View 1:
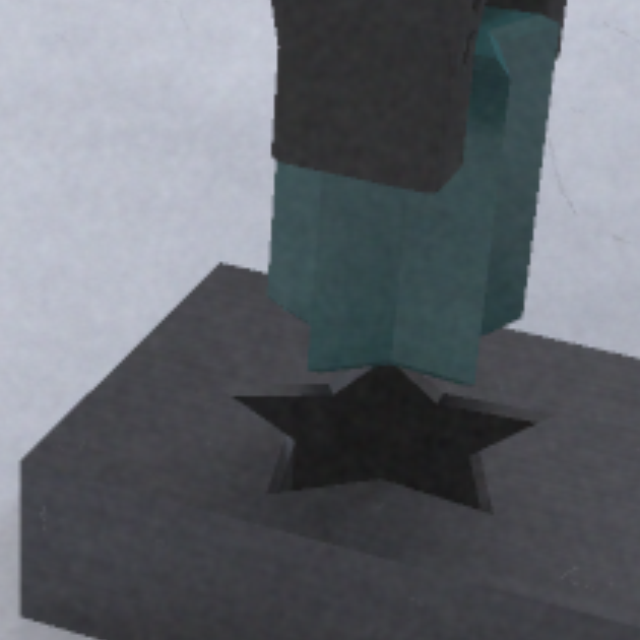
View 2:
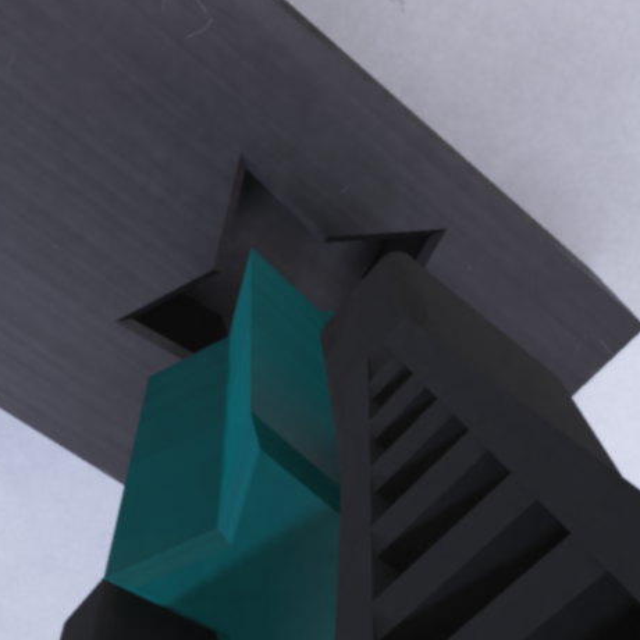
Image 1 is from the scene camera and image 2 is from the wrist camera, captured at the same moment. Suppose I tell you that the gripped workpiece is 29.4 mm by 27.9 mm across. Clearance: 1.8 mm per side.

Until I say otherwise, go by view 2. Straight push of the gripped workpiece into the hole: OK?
Yes. It's lined up and straight, so push it straight in.
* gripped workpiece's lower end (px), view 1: [392, 335]
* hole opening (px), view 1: [383, 427]
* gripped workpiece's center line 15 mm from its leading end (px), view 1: [403, 214]
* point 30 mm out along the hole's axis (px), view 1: [406, 189]
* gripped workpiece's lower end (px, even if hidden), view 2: [290, 376]
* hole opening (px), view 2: [291, 326]
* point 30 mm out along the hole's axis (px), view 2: [303, 451]
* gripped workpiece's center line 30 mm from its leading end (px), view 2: [303, 534]
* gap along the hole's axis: 11 mm
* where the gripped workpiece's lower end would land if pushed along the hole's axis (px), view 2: [287, 335]
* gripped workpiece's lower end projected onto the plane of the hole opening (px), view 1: [384, 422]
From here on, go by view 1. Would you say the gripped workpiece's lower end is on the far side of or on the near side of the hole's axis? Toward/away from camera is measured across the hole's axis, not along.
far side
